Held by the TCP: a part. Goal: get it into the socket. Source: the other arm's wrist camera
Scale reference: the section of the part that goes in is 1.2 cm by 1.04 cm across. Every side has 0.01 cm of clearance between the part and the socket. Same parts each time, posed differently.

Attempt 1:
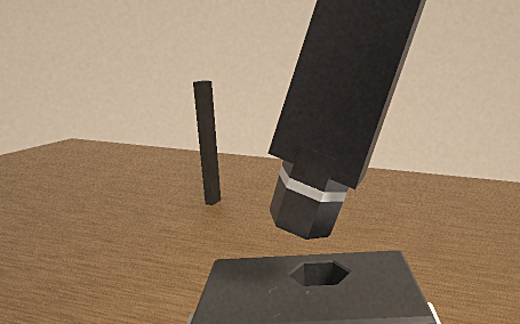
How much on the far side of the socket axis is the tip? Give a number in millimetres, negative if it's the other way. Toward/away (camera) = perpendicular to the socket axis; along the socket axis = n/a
-3.9
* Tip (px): [298, 224]
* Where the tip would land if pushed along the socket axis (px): [301, 281]
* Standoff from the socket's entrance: 11.5 mm

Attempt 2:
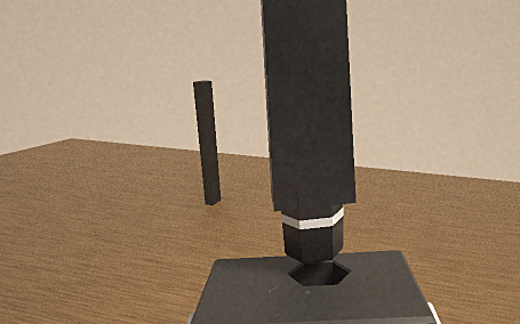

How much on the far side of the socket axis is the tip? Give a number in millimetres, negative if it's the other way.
2.9
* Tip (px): [314, 252]
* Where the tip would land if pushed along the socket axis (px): [314, 266]
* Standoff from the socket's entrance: 3.2 mm

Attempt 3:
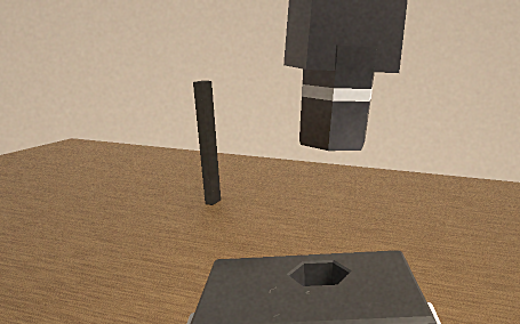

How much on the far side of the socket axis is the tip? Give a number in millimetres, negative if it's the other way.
-1.0
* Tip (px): [332, 144]
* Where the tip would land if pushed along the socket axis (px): [333, 274]
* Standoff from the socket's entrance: 24.1 mm

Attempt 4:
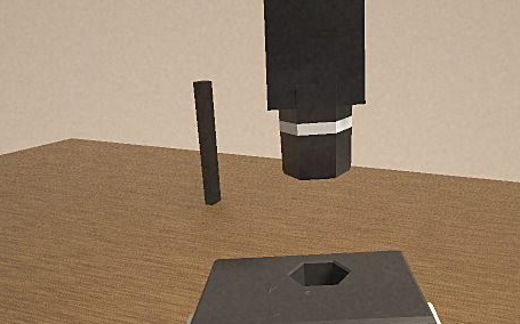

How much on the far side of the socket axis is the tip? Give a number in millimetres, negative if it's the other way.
0.0
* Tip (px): [316, 172]
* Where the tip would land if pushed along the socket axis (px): [319, 272]
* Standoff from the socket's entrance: 19.5 mm

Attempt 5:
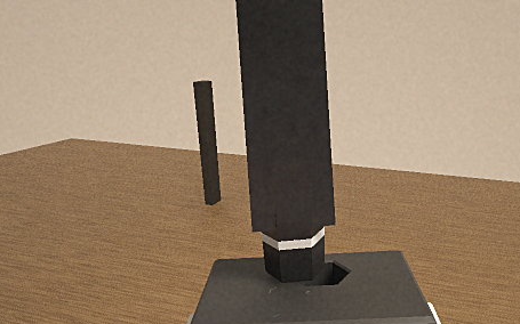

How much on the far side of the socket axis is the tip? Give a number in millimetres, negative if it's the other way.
-0.1
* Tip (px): [295, 270]
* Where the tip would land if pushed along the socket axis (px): [295, 273]
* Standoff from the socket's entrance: 0.8 mm
